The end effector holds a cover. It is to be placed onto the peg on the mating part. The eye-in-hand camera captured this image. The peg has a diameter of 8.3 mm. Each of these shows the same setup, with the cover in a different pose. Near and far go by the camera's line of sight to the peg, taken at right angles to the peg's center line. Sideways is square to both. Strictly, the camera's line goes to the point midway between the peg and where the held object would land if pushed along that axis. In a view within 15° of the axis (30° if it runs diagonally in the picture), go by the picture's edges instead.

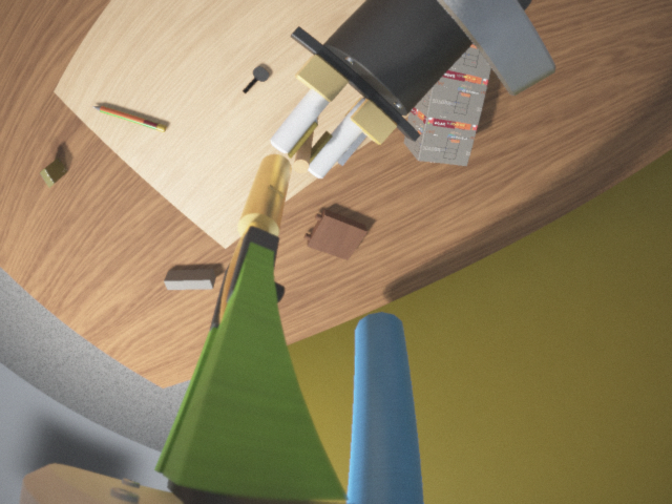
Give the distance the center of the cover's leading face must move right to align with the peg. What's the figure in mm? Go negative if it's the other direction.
+12.1
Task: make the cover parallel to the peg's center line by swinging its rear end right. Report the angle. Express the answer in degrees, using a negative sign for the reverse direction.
0.0
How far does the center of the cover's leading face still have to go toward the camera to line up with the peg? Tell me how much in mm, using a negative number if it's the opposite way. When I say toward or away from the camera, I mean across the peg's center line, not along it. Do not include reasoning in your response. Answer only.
-3.7
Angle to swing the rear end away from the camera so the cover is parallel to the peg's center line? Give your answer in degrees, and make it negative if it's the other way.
+2.2
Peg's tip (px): (301, 166)
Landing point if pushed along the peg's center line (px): (279, 155)
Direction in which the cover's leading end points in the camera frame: [-0.01, -0.70, 0.72]

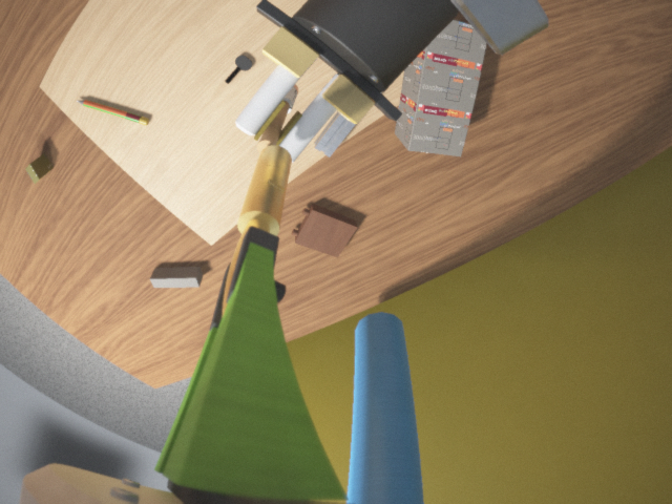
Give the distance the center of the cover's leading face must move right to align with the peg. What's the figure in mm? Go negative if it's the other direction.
-6.1
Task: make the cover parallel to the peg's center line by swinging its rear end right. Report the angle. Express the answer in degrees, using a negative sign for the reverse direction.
-1.3
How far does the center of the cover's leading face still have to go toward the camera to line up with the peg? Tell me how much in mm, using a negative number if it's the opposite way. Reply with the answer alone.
+2.4
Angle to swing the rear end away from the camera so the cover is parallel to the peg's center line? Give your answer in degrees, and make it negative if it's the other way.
-1.8
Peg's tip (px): (265, 148)
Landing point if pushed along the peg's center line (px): (276, 156)
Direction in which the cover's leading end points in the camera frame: [-0.01, -0.75, 0.66]

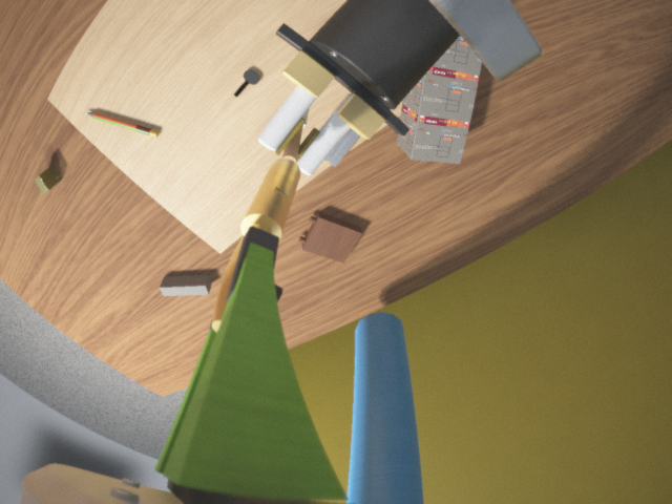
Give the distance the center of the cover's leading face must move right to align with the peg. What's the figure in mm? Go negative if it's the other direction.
+0.6
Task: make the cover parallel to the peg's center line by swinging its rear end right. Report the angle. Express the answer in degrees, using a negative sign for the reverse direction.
+5.4
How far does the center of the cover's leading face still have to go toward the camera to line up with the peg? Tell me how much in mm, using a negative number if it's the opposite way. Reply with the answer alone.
-1.5
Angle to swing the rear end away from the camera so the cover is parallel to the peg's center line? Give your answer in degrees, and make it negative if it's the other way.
+2.0
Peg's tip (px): (288, 163)
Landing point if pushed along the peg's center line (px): (287, 160)
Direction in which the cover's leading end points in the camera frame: [0.06, -0.67, 0.74]

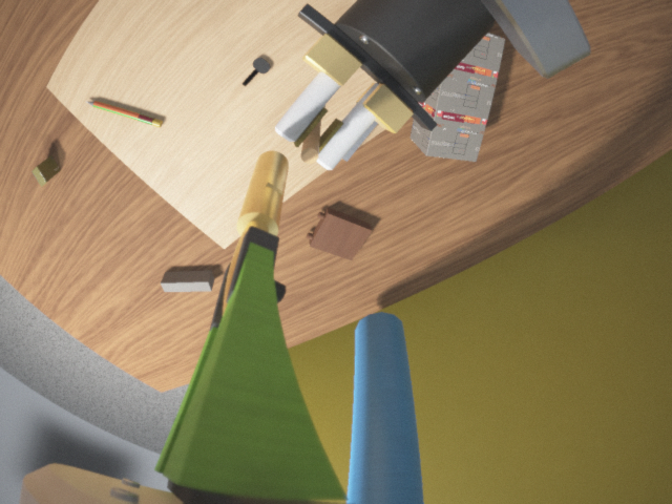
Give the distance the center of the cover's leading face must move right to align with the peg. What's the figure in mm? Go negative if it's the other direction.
+16.0
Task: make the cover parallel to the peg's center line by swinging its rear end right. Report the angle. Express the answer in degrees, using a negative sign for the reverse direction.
-1.3
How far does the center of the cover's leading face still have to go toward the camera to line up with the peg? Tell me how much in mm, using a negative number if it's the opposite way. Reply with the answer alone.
+7.9
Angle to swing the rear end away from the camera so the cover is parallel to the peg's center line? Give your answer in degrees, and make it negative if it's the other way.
+0.7
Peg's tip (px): (309, 156)
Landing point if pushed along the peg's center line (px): (273, 163)
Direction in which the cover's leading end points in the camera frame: [-0.03, -0.72, 0.69]

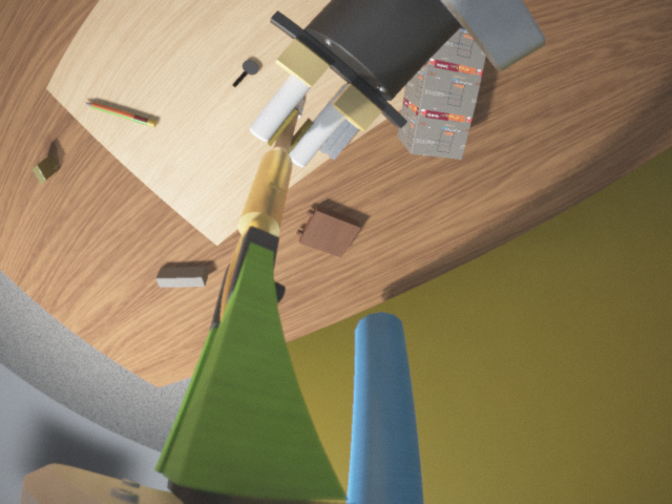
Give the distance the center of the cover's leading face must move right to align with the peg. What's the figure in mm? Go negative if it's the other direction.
0.0
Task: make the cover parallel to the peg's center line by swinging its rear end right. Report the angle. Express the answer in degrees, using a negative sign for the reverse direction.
0.0
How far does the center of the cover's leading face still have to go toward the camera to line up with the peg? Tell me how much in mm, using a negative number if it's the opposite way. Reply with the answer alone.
0.0
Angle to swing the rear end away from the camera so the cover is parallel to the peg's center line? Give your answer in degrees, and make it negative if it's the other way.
0.0
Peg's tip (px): (279, 154)
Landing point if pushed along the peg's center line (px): (279, 154)
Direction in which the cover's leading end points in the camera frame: [0.00, -0.72, 0.69]

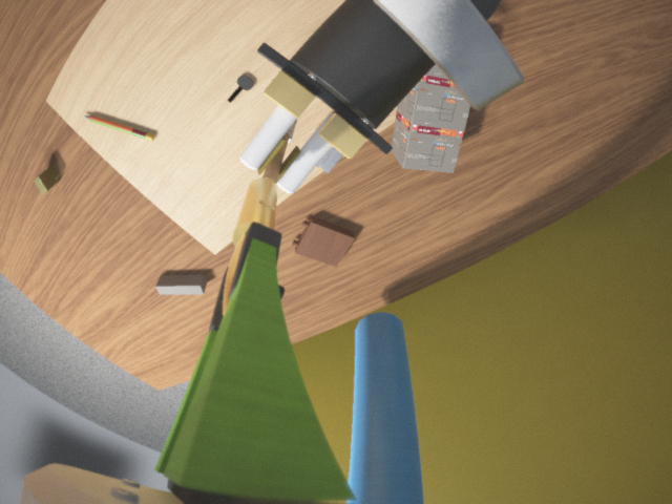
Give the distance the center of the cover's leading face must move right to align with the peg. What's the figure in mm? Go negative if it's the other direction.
+1.6
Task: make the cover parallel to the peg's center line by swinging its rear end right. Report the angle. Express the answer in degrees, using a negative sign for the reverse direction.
-2.1
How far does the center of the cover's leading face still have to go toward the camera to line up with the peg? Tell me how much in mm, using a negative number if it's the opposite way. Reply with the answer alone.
-0.5
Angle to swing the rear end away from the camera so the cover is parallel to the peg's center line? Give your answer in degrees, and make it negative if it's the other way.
+14.3
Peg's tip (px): (268, 184)
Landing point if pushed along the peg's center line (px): (265, 182)
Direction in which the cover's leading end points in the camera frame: [-0.12, -0.55, 0.82]

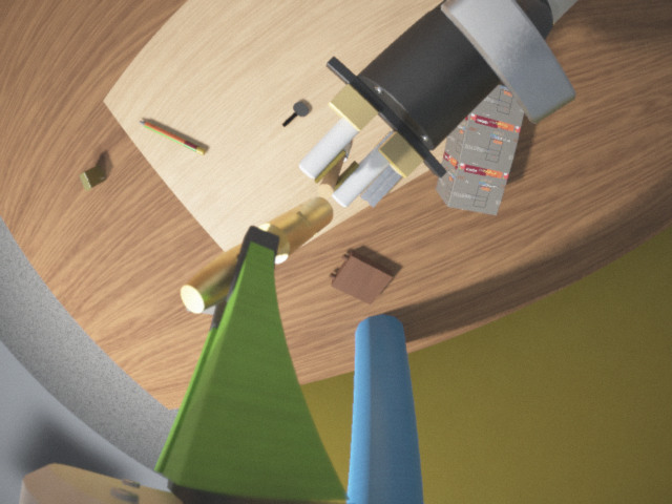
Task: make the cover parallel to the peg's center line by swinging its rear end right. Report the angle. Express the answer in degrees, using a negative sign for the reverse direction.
+15.7
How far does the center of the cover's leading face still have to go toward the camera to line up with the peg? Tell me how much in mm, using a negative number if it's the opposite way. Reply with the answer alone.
+3.8
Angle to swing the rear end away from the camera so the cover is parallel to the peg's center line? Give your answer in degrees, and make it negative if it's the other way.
+9.1
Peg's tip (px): (325, 191)
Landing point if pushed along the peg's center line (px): (324, 197)
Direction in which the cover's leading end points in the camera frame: [0.33, -0.36, 0.87]

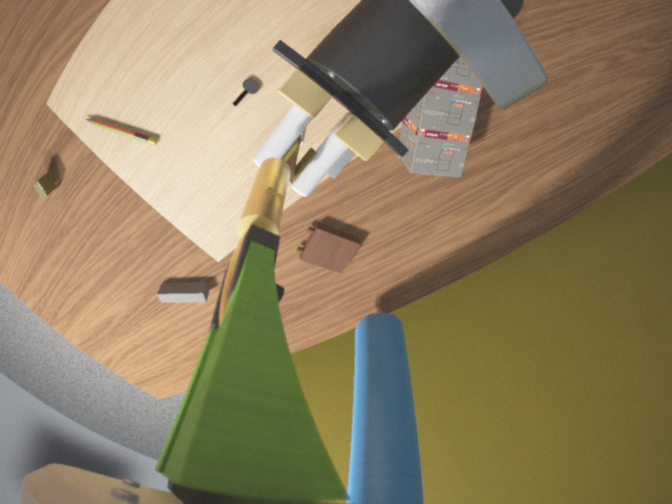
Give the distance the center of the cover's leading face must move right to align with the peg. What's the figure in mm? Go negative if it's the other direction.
+6.1
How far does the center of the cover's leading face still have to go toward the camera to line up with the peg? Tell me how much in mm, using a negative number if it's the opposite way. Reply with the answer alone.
-8.6
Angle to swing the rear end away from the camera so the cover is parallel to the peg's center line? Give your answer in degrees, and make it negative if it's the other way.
+1.9
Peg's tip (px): (283, 185)
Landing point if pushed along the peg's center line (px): (275, 168)
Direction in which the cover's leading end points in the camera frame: [-0.02, -0.68, 0.73]
